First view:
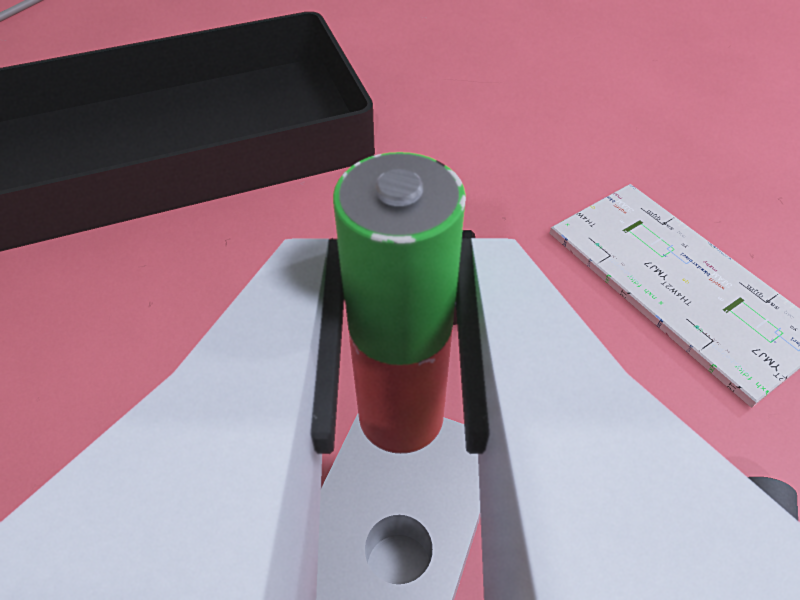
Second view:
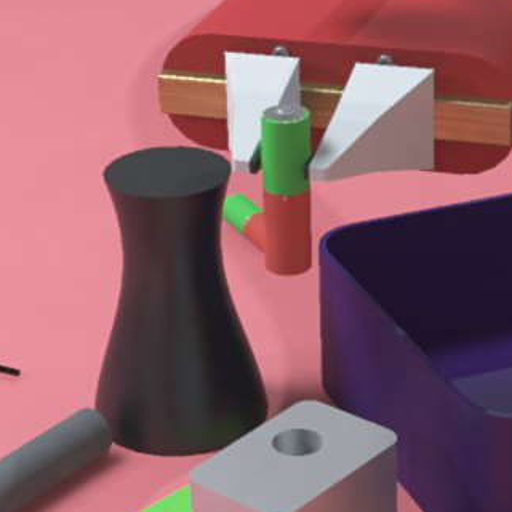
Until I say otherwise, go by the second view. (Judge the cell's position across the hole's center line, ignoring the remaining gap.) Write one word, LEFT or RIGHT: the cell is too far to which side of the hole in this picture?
LEFT
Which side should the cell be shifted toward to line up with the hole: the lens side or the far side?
the far side
